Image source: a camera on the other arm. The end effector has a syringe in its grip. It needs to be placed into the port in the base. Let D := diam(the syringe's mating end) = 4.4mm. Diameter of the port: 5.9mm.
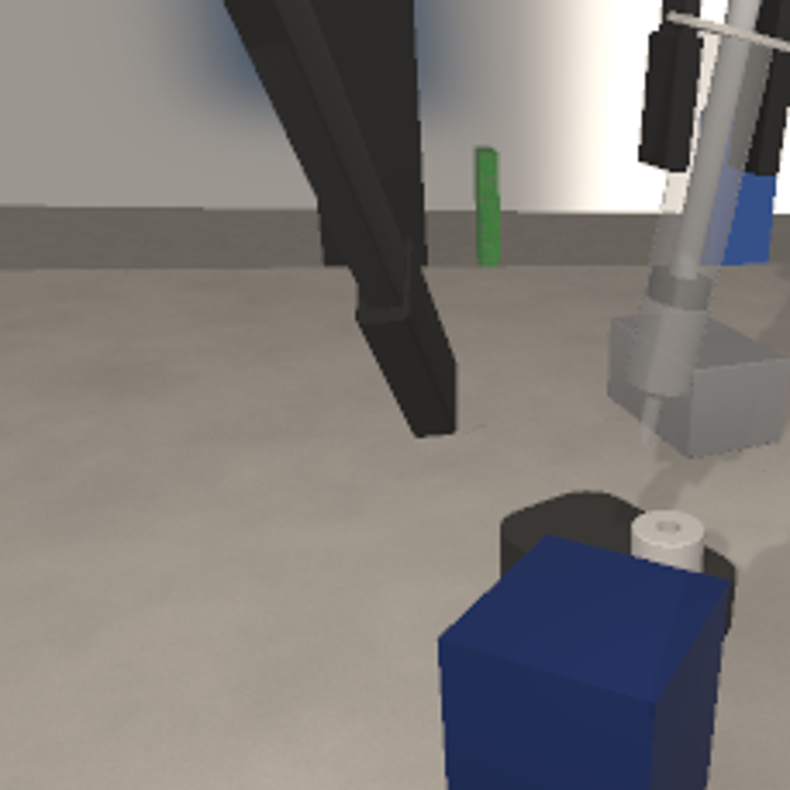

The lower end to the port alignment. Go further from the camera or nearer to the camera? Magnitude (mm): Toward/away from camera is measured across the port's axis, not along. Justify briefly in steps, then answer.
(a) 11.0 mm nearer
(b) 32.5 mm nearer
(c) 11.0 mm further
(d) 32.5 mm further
Lower end at (644, 442), port at (668, 526)
Gap along the axis ≈ 16.6 mm
Pushed straight in, it lands at (641, 503)
Its miss has a component of 21.4 px further from the camera
Scale that way ≈ 1.94 px/mm
Offset = 21.4 / 1.94 = 11.0 mm
Answer: a

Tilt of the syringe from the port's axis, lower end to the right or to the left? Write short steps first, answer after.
Lower end at (644, 442)
50 mm back along its center line: (691, 237)
If it were straight, that would be at (656, 233)
The difference has a component of 35.0 px to the right
At about 4.58 px/mm, that's 35.0 / 4.58 = 7.6 mm
Its upper end leans asin(7.6 / 50) = 9° that way, so its lower end points to the left
Answer: left

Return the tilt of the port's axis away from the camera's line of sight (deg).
61

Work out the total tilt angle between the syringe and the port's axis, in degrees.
9
